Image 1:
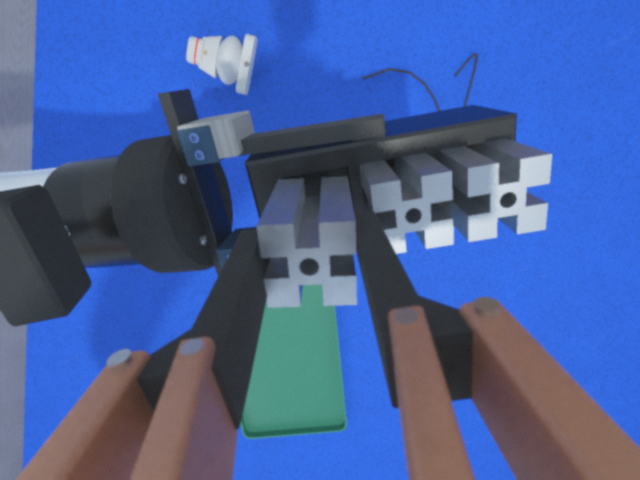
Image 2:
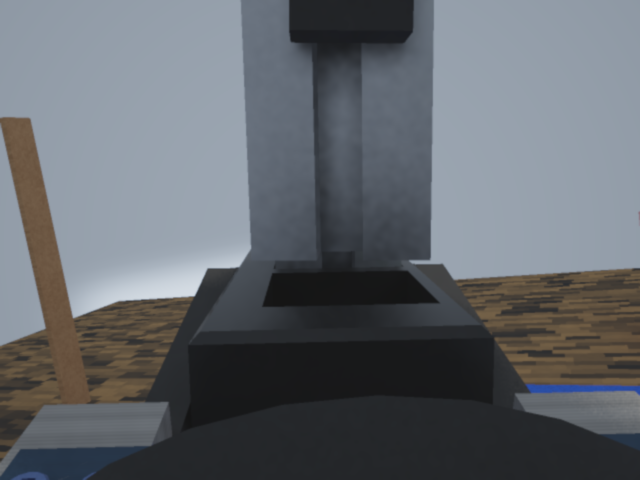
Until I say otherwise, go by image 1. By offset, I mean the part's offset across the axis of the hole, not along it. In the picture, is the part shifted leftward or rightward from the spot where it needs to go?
It's shifted leftward.
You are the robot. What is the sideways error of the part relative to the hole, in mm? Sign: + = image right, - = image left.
-3 mm
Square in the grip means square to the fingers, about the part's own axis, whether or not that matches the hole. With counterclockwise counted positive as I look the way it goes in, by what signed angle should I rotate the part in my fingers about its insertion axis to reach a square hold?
7°
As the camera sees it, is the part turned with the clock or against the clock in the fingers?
with
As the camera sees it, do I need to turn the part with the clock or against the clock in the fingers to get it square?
against
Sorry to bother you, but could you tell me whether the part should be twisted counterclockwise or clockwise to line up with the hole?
Counterclockwise
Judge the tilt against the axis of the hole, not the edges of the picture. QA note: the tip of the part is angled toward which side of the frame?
Right
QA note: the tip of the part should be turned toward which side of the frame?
Left
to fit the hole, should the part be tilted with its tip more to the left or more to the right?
left
